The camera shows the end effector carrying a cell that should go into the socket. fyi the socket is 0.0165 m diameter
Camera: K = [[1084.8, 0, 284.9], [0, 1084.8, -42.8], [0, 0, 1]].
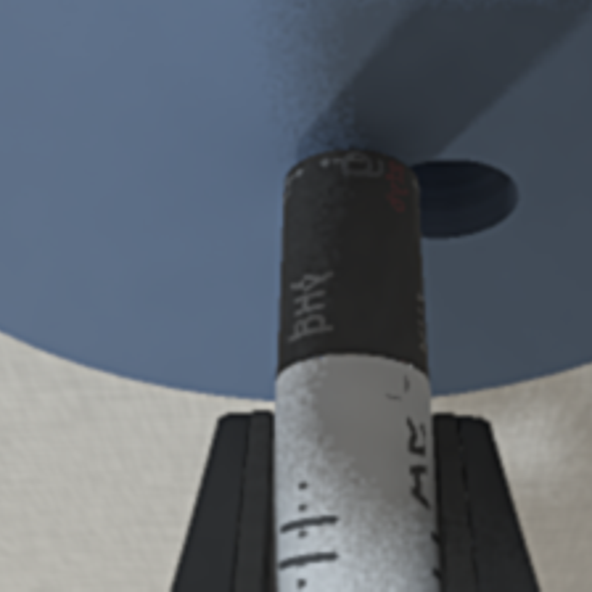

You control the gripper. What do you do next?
Move the cell 0.0101 m right and 0.0078 m away from the camera. Then slide it straight in.
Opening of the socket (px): [445, 201]
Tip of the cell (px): [350, 183]
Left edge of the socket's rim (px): [372, 205]
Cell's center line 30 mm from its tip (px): [353, 480]
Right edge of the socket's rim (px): [519, 196]
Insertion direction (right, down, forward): [0.01, -0.71, 0.70]
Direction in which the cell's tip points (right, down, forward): [0.03, -0.73, 0.68]
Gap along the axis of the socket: 0.0019 m
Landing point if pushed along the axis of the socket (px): [350, 167]
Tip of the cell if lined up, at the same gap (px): [446, 216]
